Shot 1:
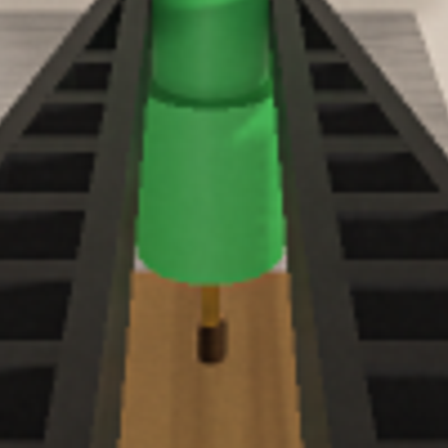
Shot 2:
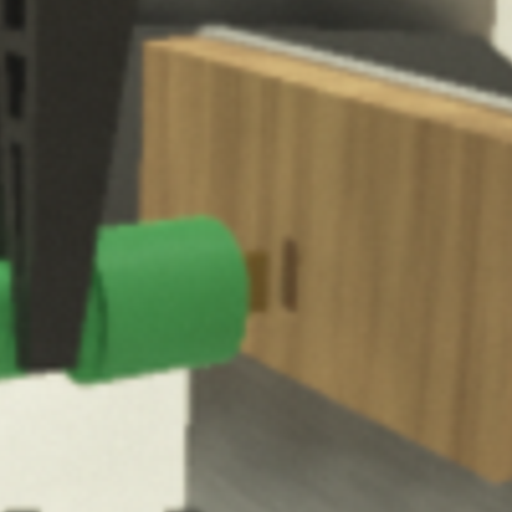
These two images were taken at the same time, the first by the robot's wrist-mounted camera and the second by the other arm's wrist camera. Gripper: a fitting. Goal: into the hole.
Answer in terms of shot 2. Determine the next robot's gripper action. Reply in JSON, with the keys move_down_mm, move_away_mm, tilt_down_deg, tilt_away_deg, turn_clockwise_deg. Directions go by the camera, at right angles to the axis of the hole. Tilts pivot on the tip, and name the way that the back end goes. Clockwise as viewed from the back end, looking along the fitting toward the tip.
{"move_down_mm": 0.0, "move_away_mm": 0.0, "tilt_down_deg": 0, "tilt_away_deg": 0, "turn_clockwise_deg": 0}
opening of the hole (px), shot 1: [210, 336]
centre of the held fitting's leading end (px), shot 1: [210, 305]
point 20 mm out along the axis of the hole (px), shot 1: [210, 176]
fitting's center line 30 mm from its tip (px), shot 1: [210, 61]
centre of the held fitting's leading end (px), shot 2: [265, 280]
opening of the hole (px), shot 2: [288, 276]
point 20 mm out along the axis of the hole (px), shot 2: [161, 297]
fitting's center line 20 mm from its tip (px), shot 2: [134, 301]
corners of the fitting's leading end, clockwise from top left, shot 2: [262, 249], [270, 252], [267, 312], [259, 308]
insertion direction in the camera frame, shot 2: [0.87, -0.11, 0.48]
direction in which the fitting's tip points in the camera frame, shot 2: [0.87, -0.11, 0.48]
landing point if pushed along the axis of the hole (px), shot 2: [288, 276]
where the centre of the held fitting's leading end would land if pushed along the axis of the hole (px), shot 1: [210, 336]
